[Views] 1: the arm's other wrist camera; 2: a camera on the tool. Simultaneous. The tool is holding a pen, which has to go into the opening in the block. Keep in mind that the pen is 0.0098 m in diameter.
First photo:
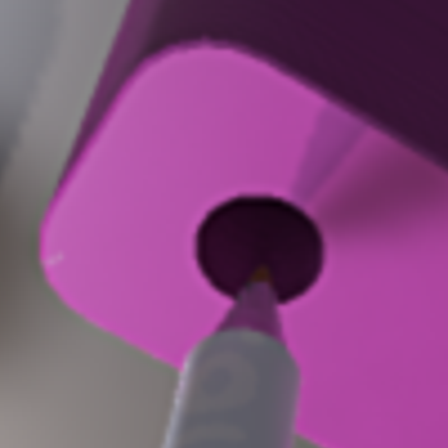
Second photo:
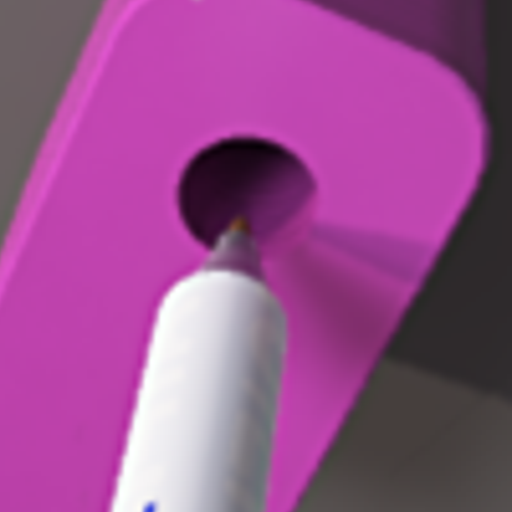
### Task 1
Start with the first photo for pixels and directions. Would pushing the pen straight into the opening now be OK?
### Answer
Yes. It's lined up and straight, so slide it straight in.
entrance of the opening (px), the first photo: [259, 251]
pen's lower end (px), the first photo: [263, 270]
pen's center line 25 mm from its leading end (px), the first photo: [230, 441]
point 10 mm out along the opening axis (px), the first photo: [247, 312]
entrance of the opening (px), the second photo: [247, 199]
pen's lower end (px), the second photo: [242, 221]
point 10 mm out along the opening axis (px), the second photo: [237, 259]
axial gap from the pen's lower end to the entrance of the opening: 2.6 mm
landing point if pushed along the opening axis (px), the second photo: [245, 206]
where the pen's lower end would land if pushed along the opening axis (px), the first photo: [266, 254]
